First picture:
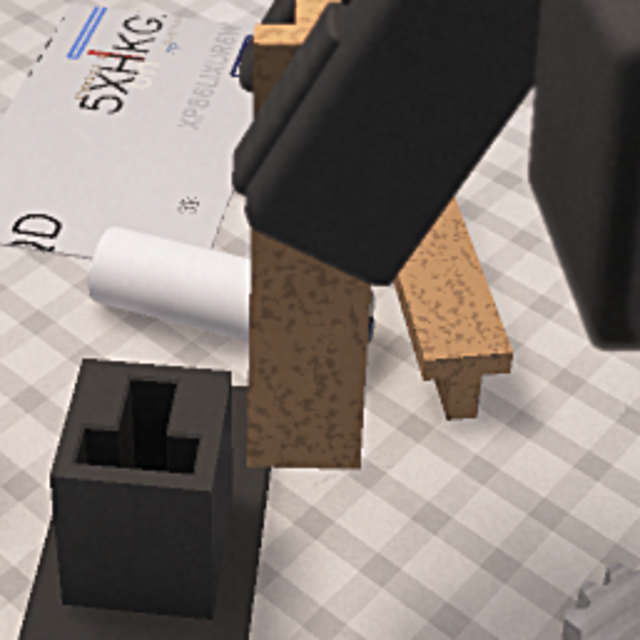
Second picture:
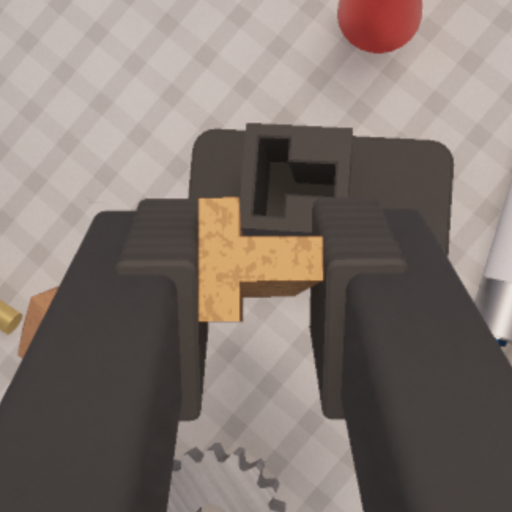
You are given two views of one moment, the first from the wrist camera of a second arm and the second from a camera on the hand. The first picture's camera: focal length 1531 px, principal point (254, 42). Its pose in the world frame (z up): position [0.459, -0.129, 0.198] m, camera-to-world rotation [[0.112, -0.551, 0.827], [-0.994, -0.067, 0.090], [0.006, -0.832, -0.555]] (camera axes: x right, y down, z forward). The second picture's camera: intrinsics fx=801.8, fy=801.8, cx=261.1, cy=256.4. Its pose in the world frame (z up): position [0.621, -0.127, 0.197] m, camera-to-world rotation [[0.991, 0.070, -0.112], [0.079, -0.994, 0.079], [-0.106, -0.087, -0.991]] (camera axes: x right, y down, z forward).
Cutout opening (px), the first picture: (144, 421)
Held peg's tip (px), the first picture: (303, 429)
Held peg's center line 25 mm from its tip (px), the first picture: (308, 278)
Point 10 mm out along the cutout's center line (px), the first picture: (141, 371)
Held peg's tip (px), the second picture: (256, 284)
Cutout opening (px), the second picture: (295, 177)
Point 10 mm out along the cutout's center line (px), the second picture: (291, 168)
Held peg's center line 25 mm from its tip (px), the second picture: (257, 276)
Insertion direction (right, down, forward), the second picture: [0.11, 0.09, 0.99]
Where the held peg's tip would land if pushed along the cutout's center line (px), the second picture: (260, 286)
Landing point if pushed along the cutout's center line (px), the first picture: (302, 466)
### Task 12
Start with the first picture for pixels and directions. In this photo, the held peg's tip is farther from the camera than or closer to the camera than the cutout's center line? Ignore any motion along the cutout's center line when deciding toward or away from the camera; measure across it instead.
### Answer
Closer
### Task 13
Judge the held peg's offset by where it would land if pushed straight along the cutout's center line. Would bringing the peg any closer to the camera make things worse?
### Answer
Yes
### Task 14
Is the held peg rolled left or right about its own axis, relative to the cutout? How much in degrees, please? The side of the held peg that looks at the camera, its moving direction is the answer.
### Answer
5° right
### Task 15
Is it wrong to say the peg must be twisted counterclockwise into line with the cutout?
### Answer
Yes
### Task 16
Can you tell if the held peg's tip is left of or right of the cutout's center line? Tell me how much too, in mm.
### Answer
22.2 mm right
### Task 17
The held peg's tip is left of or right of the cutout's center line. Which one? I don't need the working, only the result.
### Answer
Right
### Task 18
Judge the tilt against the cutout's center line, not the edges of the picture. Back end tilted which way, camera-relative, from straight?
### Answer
Away from the camera.
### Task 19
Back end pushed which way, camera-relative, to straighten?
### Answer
Toward the camera.
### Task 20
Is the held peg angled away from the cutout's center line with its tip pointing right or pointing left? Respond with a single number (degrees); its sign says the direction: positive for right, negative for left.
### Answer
-1
